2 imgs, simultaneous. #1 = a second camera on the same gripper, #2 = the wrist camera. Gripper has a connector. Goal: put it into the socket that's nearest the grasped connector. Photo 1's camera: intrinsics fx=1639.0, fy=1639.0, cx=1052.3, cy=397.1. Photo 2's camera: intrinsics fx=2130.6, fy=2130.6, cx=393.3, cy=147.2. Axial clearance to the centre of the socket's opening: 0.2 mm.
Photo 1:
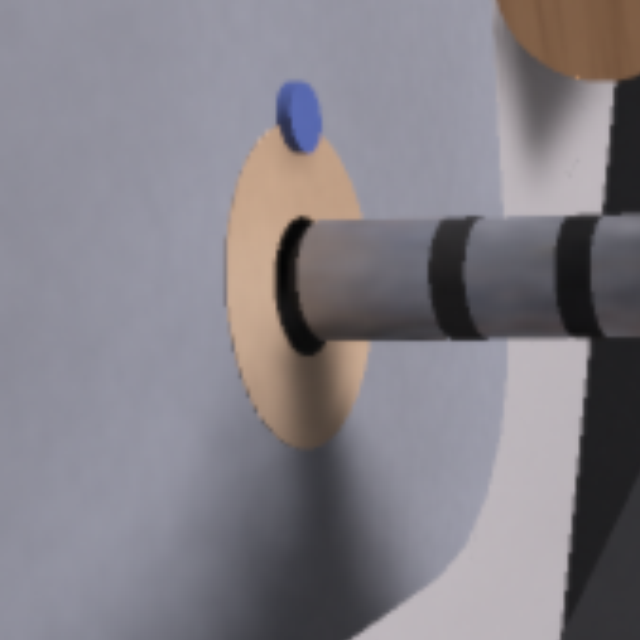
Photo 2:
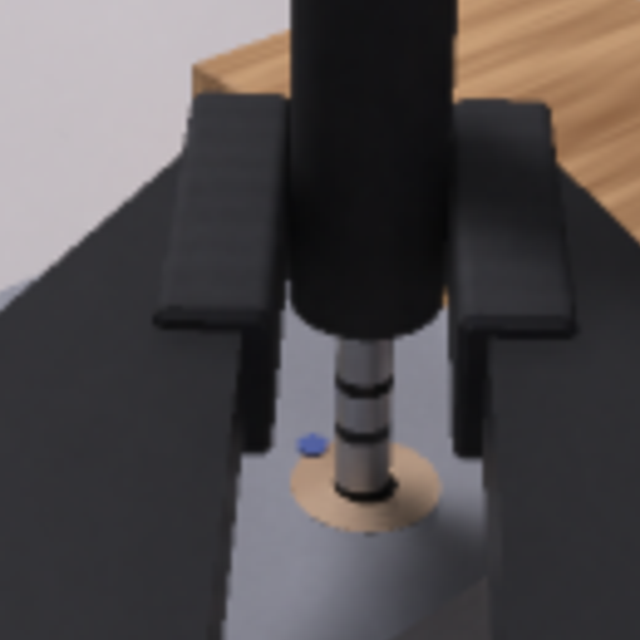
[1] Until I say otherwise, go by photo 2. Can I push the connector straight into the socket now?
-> Yes. It's lined up and straight, so push it straight in.
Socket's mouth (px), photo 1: (304, 286)
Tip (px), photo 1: (308, 281)
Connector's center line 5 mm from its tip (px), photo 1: (480, 278)
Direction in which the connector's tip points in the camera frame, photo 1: [-1.00, 0.01, 0.02]
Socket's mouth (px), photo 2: (365, 484)
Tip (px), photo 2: (361, 482)
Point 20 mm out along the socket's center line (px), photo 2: (382, 210)
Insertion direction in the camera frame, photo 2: [-0.05, 0.87, 0.49]
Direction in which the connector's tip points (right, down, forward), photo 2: [-0.03, 0.86, 0.50]
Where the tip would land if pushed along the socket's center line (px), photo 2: (361, 484)
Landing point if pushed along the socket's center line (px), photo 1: (301, 281)
